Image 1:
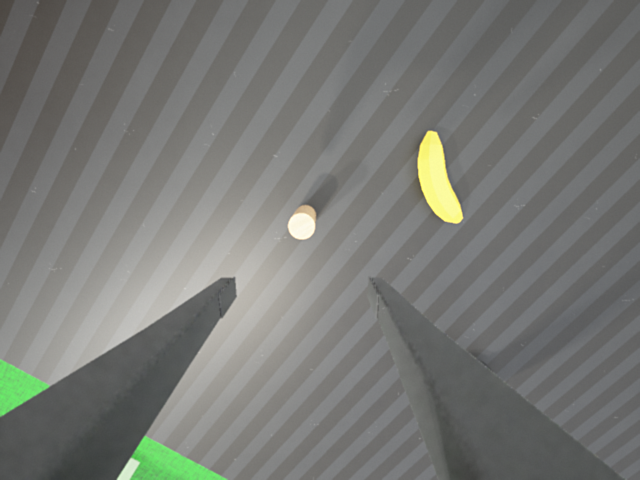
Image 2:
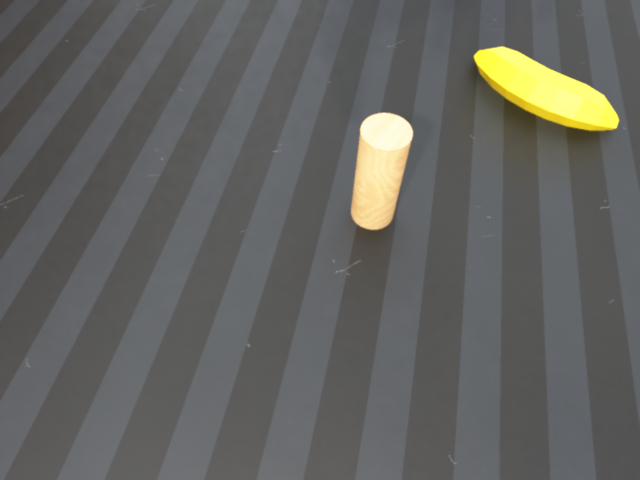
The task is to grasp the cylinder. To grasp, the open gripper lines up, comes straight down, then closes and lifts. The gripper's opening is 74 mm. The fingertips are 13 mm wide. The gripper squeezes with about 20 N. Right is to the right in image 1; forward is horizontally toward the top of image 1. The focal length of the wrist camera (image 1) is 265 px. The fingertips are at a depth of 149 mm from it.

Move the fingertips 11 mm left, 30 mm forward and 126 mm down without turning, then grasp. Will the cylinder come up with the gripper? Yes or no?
No

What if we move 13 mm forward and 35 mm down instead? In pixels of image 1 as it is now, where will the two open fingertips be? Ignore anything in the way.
(250, 247) and (359, 247)

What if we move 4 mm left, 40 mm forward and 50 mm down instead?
(247, 204) and (352, 204)

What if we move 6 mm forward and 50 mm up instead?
(193, 328) and (392, 328)

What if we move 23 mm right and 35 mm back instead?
(280, 341) and (404, 341)

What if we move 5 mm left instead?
(227, 286) and (359, 286)

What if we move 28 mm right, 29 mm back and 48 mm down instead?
(295, 296) and (392, 296)

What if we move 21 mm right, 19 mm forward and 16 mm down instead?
(277, 245) and (399, 245)

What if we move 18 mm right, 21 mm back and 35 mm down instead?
(278, 294) and (383, 294)
